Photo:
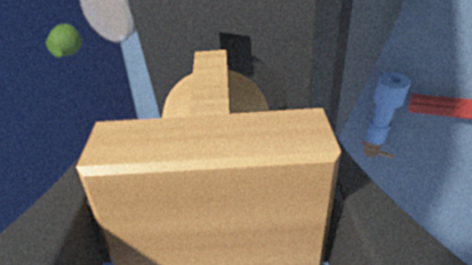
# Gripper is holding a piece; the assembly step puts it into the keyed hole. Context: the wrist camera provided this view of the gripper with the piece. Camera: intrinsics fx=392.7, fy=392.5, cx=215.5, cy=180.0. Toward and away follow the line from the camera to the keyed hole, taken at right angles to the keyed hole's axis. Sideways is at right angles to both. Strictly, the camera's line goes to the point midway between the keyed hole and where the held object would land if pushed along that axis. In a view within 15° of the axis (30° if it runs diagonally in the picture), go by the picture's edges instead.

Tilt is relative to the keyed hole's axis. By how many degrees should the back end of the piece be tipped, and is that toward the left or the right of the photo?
19°, toward the left.
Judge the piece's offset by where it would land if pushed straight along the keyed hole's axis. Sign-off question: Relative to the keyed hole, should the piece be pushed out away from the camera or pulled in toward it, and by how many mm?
Out away from the camera, 2.8 mm
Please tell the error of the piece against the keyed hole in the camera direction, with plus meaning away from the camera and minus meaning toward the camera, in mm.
-2.8 mm
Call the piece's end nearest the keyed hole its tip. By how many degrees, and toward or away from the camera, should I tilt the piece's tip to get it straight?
24 degrees, toward the camera.
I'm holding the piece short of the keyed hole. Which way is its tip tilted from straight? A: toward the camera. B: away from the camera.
B
